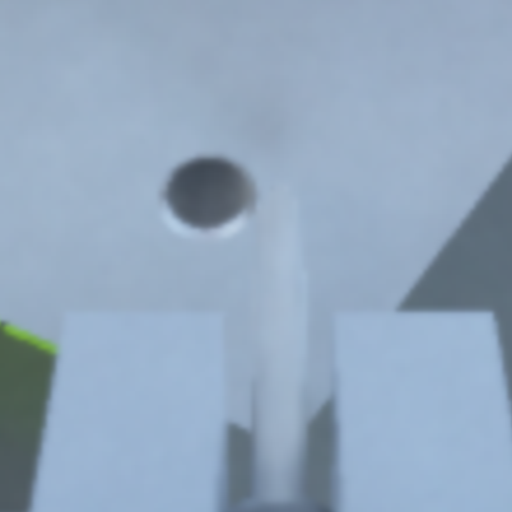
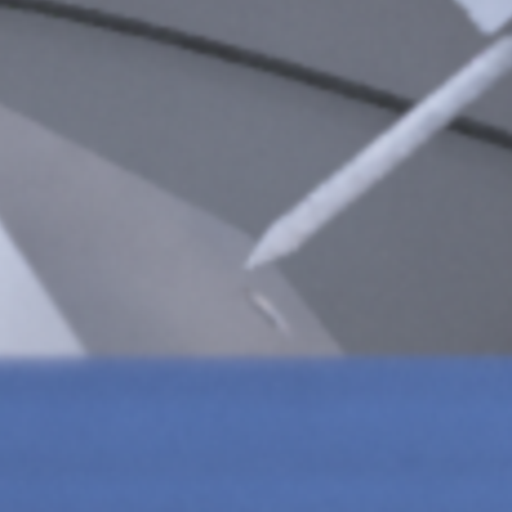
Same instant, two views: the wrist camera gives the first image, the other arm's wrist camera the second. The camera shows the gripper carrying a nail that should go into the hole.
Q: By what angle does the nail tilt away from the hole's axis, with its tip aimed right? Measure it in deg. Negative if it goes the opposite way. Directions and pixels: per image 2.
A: -6

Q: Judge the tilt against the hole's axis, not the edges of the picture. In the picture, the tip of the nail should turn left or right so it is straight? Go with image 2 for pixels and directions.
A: right

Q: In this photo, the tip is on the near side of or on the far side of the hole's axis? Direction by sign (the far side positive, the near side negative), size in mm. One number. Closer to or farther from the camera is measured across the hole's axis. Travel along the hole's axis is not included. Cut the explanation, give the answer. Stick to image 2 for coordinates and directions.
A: -2

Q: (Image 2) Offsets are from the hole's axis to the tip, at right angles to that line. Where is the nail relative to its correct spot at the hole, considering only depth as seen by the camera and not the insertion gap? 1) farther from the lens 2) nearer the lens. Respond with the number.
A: 2

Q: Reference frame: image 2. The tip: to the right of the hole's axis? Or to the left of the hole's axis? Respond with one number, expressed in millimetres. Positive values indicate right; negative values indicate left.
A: -5

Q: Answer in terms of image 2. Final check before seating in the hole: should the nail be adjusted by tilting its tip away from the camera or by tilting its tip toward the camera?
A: It should be adjusted by tilting its tip 5° toward the camera.

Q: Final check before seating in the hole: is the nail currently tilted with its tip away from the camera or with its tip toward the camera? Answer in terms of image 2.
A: It is tilted with its tip 5° away from the camera.

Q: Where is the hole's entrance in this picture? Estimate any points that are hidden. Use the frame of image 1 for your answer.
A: (208, 198)

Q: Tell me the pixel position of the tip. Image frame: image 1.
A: (279, 184)

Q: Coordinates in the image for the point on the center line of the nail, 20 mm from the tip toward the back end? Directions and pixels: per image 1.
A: (279, 326)

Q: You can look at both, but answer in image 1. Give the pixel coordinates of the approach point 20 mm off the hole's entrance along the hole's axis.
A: (234, 363)

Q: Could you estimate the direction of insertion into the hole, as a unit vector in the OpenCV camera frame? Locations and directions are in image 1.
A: [-0.11, -0.51, 0.85]

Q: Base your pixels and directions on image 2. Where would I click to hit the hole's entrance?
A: (268, 313)

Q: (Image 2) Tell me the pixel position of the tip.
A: (244, 268)

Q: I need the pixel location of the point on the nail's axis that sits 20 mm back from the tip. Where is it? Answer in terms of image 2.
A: (397, 143)

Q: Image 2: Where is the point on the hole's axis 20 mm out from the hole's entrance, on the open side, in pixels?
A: (406, 170)

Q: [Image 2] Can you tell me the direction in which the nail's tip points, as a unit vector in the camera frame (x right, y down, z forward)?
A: [-0.74, 0.64, 0.19]

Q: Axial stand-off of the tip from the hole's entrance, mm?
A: 2 mm

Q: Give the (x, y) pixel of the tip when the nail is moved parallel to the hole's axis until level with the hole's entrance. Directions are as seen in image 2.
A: (231, 282)

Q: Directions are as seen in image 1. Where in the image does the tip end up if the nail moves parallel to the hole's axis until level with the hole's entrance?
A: (276, 170)

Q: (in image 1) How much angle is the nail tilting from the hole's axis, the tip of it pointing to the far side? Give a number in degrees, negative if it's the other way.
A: 6

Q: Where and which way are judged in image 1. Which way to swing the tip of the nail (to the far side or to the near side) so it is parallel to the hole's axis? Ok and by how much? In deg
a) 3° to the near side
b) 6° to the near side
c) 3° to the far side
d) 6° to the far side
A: b

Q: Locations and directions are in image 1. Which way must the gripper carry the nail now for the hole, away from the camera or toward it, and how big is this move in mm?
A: Away from the camera, 1 mm.
